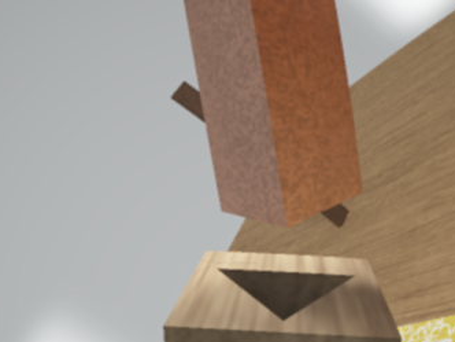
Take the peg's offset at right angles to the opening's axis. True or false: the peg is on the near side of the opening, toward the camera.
True
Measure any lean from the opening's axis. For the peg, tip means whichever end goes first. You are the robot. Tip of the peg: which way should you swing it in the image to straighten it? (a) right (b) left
b
